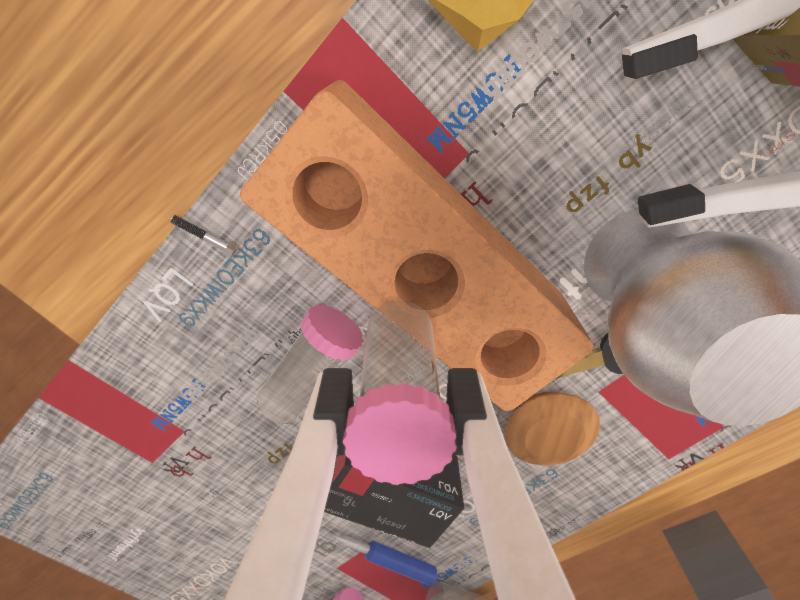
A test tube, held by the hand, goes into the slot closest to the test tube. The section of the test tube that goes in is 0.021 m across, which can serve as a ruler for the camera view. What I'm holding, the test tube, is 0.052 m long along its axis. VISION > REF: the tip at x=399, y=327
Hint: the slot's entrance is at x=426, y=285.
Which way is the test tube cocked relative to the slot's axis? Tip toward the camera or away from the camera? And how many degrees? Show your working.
Tip at x=399, y=327
50 mm back along its center line: x=399, y=439
If it were straight, that would be at x=399, y=439
The difference has a component of 0.0 px toward the camera
At about 3.18 px/mm, that's 0.0 / 3.18 = 0.0 mm
Its rear end leans asin(0.0 / 50) = 0° that way
Final answer: 0°

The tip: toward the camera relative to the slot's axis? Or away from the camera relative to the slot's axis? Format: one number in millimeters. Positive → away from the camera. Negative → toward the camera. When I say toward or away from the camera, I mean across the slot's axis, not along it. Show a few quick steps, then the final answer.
Tip at x=399, y=327, slot at x=426, y=285
Gap along the axis ≈ 11.0 mm
Pushed straight in, it lands at x=399, y=311
Its miss has a component of 24.7 px away from the camera
Scale that way ≈ 2.59 px/mm
Offset = 24.7 / 2.59 = 9.5 mm
Final answer: 9.5
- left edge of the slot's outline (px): x=394, y=286
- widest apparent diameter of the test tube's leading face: 58 px
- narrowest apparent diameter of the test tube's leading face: 49 px
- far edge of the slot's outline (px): x=427, y=313
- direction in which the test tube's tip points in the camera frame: [0.00, -0.47, 0.88]
